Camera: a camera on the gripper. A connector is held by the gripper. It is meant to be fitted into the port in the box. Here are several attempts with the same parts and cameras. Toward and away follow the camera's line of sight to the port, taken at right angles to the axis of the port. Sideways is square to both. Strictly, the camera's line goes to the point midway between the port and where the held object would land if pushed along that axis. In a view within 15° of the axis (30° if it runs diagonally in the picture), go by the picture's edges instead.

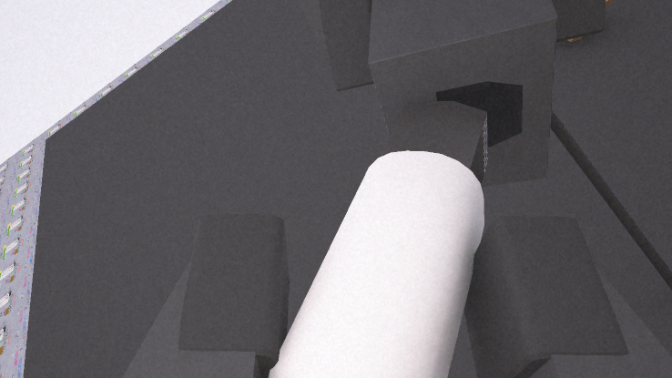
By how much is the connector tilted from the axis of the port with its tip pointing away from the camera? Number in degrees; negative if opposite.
+7

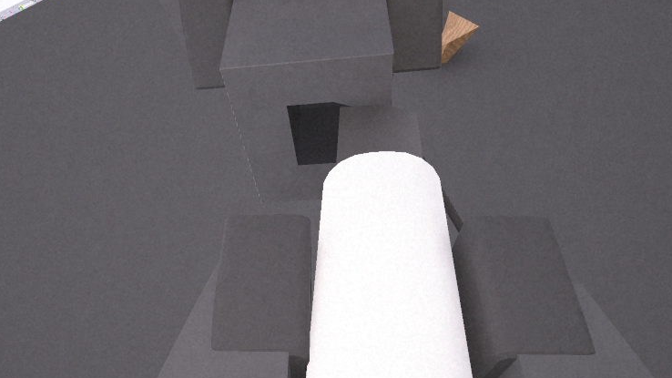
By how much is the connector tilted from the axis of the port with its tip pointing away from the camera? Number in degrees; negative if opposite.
+7

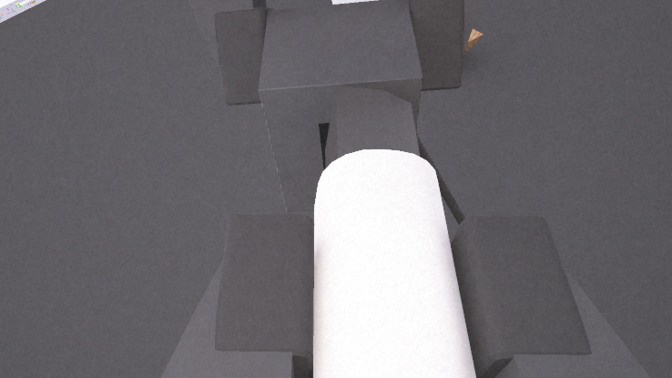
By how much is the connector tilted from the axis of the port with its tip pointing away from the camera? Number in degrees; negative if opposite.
0
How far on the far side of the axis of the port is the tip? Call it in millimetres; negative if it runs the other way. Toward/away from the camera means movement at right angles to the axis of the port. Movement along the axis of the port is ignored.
-9.0

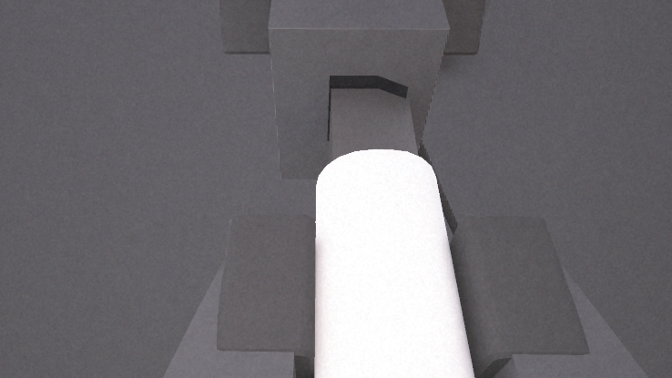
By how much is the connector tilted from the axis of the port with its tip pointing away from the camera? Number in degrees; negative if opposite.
0
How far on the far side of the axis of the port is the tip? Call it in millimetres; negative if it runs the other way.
0.0

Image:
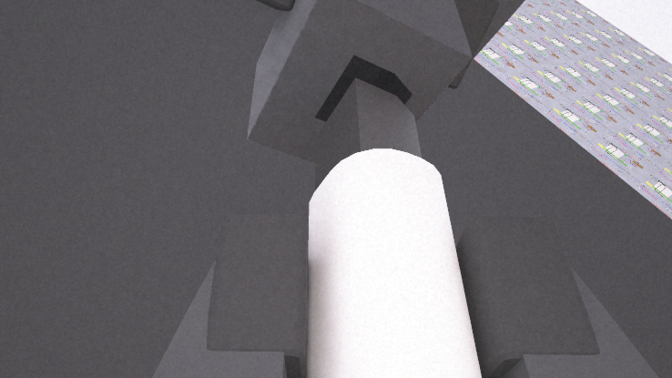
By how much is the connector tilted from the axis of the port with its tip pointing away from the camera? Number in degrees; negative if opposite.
0
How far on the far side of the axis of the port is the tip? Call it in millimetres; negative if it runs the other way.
-0.1

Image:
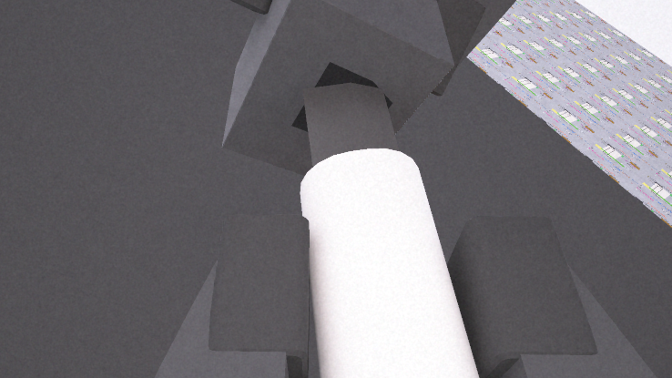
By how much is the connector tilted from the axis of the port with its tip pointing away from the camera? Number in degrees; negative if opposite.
-4
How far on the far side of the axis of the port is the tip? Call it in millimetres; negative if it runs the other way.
0.0

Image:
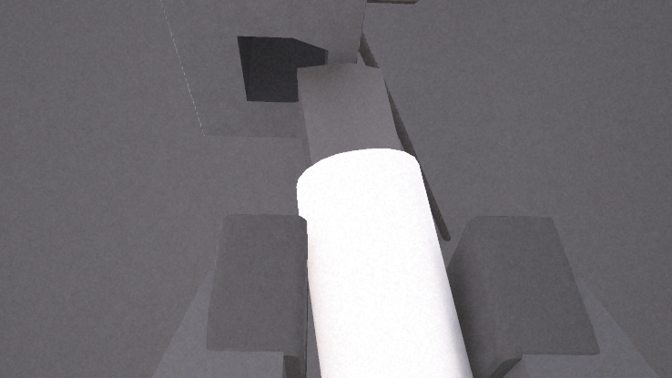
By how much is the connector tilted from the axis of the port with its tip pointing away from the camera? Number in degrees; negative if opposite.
0
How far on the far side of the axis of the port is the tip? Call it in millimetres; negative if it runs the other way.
+2.2

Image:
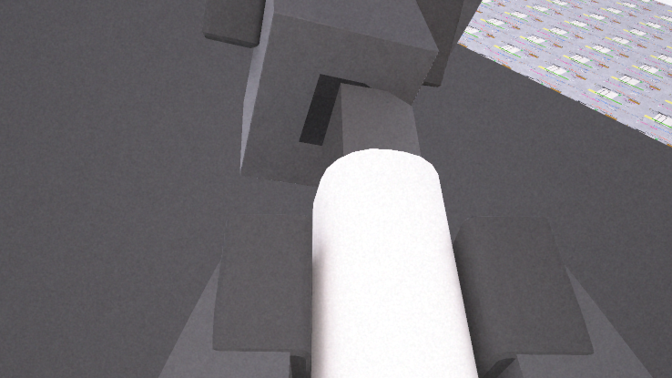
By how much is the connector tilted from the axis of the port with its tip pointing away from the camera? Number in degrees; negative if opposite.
-3
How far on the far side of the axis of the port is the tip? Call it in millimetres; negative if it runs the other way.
-0.6
